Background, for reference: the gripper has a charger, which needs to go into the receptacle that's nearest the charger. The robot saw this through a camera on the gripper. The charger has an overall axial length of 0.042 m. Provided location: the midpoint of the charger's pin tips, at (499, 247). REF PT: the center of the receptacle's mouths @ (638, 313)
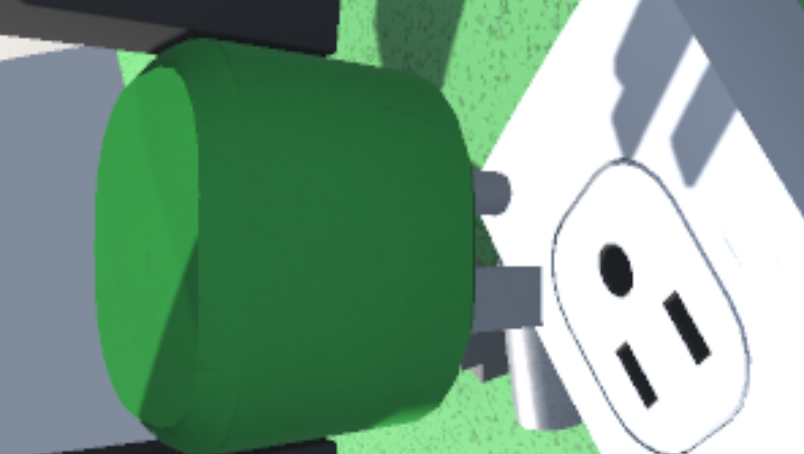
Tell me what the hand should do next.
Swing the charger's back end 9.4° toward the bottom of the picture and 15.3° to the far side, pivoting on its tip. Roll it 32.3° counterclockwise, as seen from its back end. Move the charger 11.5 mm toward the bottom of the picture and 5.2 mm to the near side. Then guide it straight in.

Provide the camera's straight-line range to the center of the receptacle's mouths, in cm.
10.6 cm

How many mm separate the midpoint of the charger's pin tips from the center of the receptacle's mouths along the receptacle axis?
12.2 mm

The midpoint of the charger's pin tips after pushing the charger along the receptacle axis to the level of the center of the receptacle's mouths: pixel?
(587, 225)

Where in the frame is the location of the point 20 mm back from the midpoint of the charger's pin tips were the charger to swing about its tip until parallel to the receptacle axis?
(335, 290)

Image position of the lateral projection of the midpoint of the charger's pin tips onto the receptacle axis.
(551, 343)
